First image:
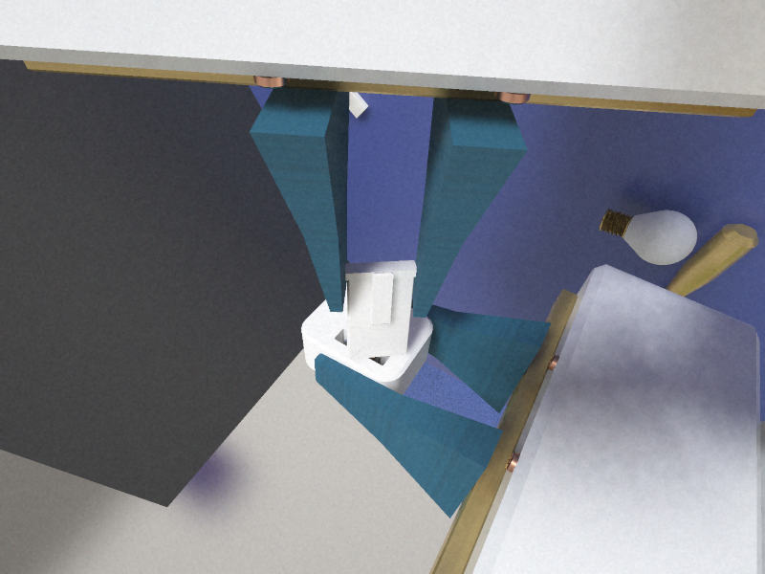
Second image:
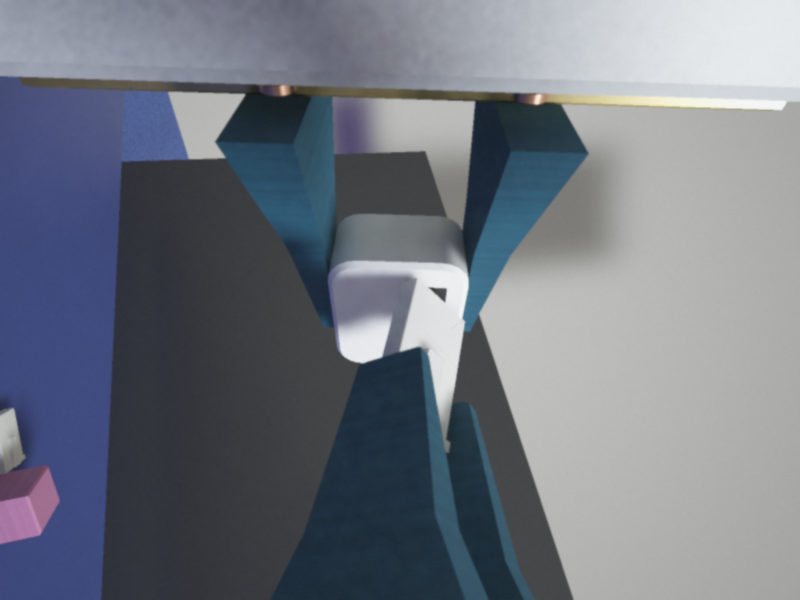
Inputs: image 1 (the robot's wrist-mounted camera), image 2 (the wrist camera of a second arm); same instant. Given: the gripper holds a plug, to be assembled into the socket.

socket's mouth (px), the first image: (362, 346)
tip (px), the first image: (376, 352)
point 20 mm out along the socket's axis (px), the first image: (363, 301)
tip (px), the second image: (434, 302)
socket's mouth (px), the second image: (432, 314)
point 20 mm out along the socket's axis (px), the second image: (435, 394)
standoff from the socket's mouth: 0.9 mm
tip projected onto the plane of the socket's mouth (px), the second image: (434, 299)
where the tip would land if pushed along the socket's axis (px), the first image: (376, 354)
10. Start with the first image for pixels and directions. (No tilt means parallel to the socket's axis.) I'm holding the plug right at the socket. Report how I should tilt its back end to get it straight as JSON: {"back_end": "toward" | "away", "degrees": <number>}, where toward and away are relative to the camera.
{"back_end": "toward", "degrees": 13}
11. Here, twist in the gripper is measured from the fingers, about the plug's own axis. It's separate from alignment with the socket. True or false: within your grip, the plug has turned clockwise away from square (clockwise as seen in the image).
False
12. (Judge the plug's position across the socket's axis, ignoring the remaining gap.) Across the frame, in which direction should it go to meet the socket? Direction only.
left
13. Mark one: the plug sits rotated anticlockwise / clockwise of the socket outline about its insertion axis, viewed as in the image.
anticlockwise
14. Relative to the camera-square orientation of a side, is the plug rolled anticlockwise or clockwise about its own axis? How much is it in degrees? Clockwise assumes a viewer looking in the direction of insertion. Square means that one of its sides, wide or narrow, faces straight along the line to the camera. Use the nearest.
anticlockwise, 11°
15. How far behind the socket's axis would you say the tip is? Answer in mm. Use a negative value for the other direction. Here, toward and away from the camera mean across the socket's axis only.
-2.5
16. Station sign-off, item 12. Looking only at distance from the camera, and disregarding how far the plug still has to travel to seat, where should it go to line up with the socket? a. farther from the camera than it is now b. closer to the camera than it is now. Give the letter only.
a
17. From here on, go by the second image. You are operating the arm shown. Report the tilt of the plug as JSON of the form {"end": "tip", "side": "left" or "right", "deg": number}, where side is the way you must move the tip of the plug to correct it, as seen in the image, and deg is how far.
{"end": "tip", "side": "left", "deg": 12}
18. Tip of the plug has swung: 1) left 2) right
2
